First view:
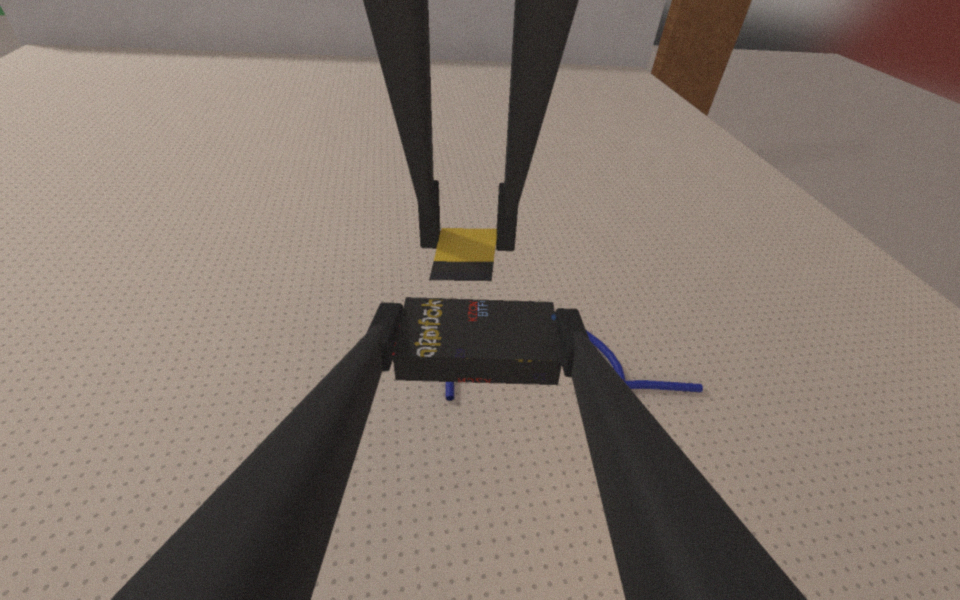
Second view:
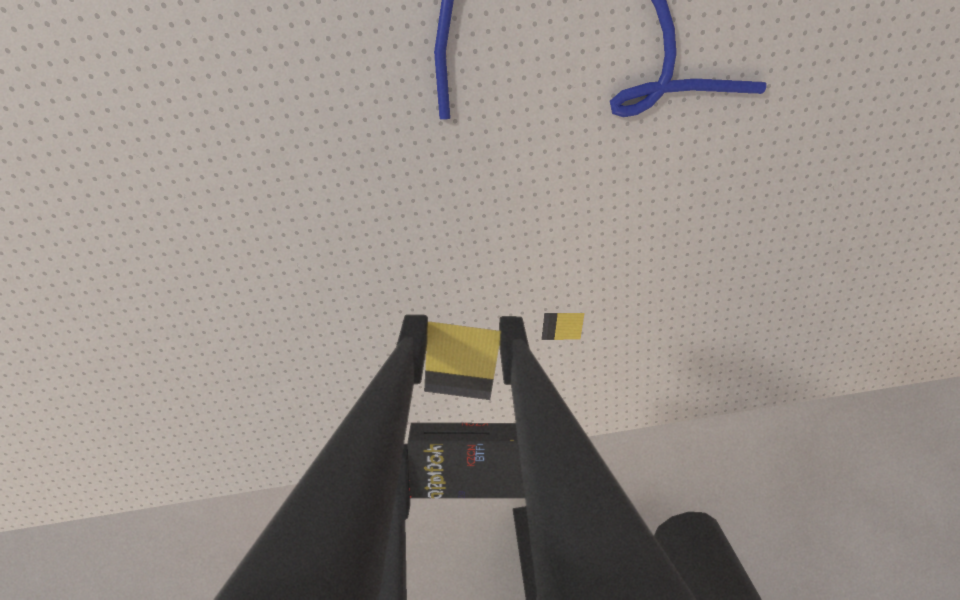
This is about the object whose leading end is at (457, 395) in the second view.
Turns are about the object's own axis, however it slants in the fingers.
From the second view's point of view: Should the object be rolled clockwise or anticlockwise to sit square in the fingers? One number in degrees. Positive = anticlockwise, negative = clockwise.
+6
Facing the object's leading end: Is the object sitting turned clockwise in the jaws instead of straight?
No
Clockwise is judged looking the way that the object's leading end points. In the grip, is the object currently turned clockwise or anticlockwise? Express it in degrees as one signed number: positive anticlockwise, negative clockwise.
-6
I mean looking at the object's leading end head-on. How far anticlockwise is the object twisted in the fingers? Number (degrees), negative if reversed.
+6
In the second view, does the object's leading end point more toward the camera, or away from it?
Away
